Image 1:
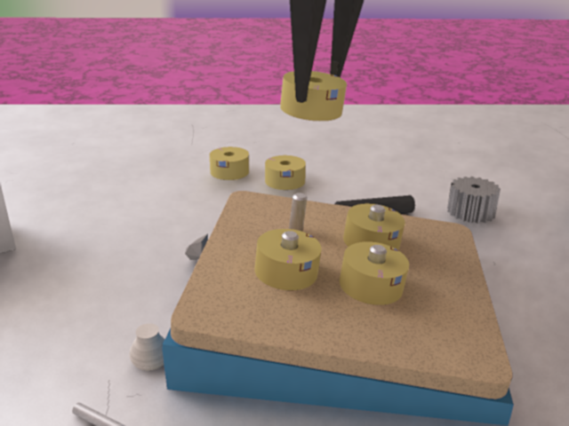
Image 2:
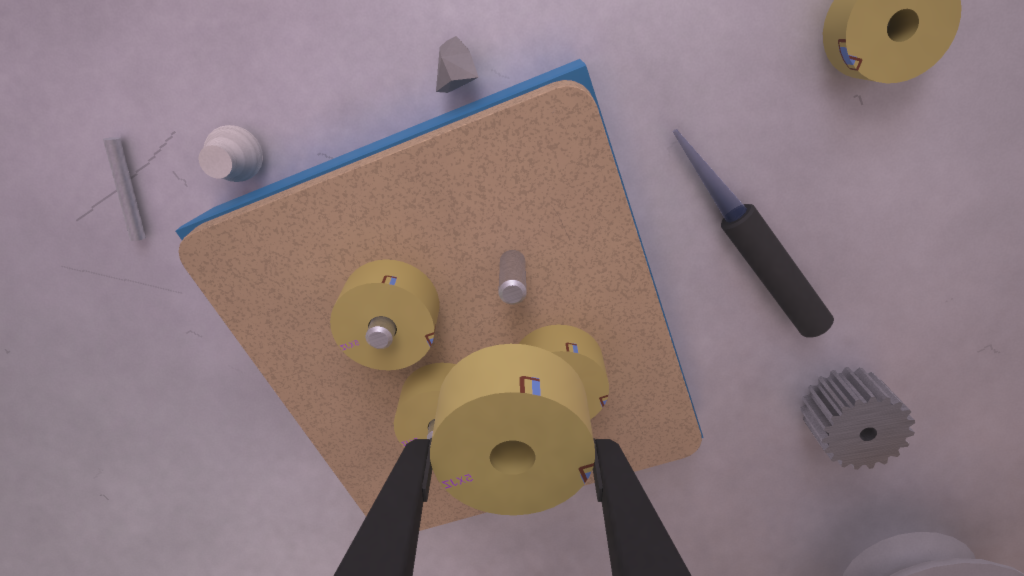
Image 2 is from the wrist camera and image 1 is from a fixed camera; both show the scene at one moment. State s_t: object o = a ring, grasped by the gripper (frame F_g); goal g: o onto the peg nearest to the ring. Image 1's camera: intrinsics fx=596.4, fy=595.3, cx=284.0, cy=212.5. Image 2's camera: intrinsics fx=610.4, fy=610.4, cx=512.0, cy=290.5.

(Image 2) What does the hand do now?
It's lined up and straight, so slide it straight on.
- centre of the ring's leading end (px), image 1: (311, 110)
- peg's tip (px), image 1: (300, 195)
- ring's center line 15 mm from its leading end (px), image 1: (314, 85)
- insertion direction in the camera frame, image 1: [-0.10, 0.87, 0.48]
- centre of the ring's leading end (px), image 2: (512, 404)
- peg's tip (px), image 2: (512, 294)
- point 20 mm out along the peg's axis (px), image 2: (512, 327)
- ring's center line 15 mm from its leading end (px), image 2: (512, 448)
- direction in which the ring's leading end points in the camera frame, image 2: [0.00, -0.48, 0.88]
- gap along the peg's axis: 55 mm
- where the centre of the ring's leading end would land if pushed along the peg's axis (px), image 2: (512, 293)
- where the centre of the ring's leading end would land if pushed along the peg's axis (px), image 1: (300, 195)
